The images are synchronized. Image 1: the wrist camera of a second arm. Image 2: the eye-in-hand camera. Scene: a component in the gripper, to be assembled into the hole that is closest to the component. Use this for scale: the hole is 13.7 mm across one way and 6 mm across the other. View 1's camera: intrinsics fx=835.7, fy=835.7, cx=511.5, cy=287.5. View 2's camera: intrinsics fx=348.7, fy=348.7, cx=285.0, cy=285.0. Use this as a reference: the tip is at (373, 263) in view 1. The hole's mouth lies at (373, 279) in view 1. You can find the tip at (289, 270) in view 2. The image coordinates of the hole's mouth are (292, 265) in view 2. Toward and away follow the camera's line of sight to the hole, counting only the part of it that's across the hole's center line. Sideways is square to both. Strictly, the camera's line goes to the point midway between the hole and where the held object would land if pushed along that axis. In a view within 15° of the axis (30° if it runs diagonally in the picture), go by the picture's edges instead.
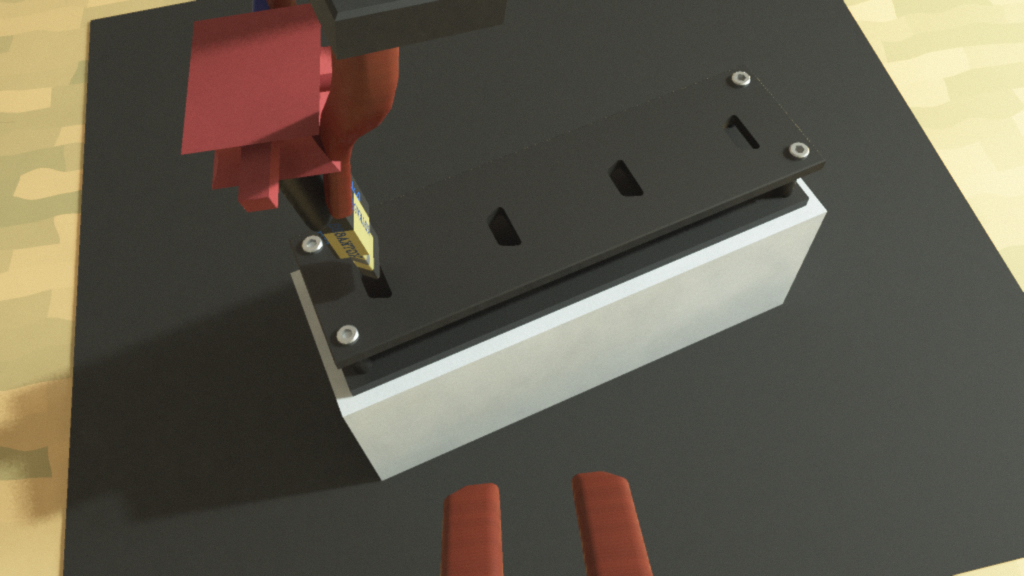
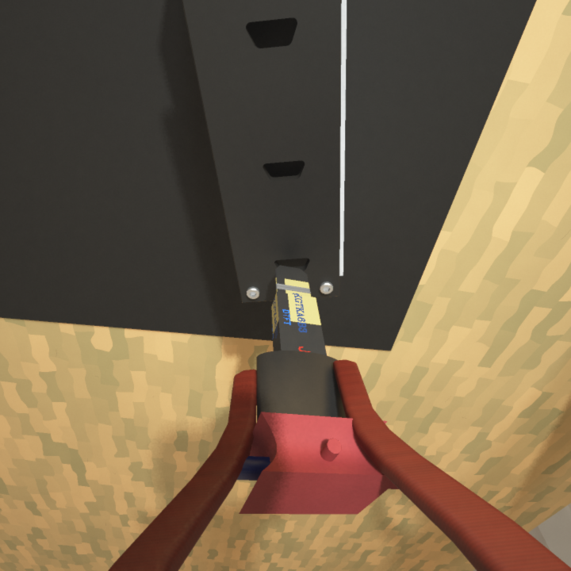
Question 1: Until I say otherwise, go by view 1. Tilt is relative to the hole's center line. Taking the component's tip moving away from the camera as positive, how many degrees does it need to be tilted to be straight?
-3.7°

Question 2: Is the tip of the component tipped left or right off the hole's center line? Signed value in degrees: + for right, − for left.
6.2

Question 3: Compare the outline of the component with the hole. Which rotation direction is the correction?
Counterclockwise

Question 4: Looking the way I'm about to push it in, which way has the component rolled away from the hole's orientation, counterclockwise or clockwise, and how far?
Clockwise, 19.9°.

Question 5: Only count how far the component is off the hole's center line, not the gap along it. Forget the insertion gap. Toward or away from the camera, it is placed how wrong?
Too far away from the camera

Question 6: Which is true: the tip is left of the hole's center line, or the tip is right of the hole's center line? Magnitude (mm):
right, 1.3 mm

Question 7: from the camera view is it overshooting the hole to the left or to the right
to the right
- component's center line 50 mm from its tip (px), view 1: (305, 157)
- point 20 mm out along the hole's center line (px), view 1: (357, 237)
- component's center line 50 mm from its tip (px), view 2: (303, 387)
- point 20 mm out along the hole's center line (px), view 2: (293, 296)
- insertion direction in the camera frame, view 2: [0.00, -0.58, 0.81]
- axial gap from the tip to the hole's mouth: 5.1 mm
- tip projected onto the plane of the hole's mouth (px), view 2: (289, 262)
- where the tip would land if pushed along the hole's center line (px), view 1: (377, 274)

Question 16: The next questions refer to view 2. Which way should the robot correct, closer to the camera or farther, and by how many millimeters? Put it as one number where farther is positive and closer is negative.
+1.3 mm
